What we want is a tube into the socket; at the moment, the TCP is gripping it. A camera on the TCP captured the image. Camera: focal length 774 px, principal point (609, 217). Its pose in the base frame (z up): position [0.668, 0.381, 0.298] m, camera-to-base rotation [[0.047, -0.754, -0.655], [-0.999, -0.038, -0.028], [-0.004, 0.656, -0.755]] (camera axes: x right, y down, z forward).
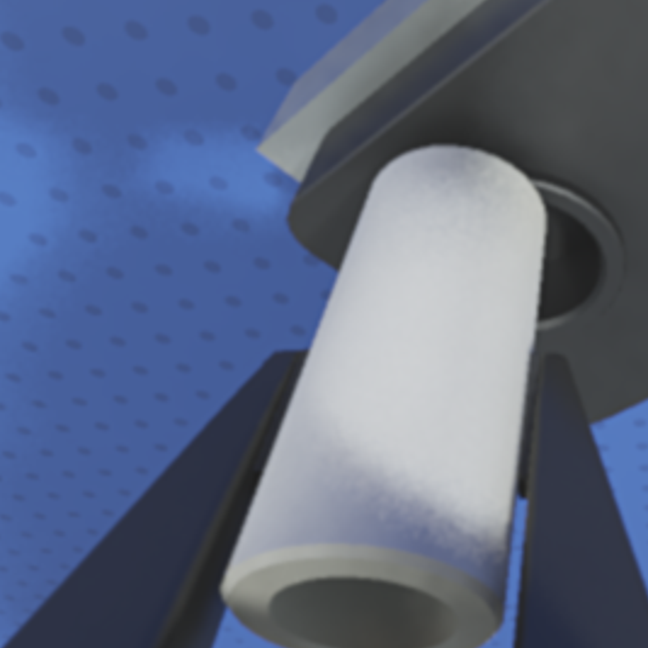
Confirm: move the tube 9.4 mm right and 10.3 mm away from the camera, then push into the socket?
Yes. It's already straight, so go ahead.
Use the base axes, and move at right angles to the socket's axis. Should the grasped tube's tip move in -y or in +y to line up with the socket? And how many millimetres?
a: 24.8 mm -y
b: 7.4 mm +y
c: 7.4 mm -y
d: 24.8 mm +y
c
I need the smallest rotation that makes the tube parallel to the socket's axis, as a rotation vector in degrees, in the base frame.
[0, 0, 0]
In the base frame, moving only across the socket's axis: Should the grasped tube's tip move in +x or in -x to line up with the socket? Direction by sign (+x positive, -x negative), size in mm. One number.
-11.9
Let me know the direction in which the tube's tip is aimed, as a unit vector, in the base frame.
[0.00, 0.00, -1.00]
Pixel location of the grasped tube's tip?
(458, 217)
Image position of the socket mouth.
(512, 268)
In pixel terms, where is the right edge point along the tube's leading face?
(543, 232)
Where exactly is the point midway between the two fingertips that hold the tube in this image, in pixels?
(424, 361)
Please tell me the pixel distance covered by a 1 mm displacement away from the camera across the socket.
4.5
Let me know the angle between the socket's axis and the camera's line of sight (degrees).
45 degrees
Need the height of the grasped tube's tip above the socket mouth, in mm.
1.7 mm
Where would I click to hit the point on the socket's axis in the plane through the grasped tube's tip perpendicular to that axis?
(511, 276)
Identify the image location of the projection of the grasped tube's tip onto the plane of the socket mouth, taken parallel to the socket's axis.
(459, 210)
